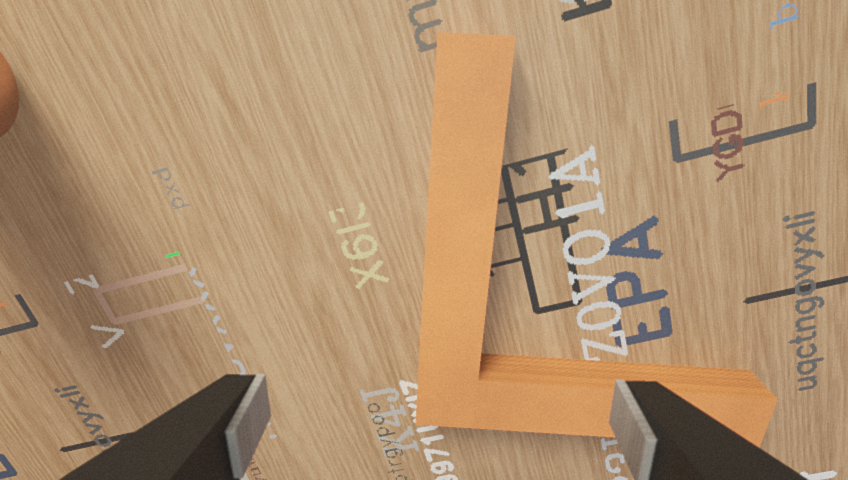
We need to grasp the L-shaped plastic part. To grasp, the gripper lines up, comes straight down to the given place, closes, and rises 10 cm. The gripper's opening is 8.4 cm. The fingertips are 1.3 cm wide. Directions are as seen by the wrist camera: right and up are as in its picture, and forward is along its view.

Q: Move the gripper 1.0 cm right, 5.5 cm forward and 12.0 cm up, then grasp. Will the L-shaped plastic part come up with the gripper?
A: No.
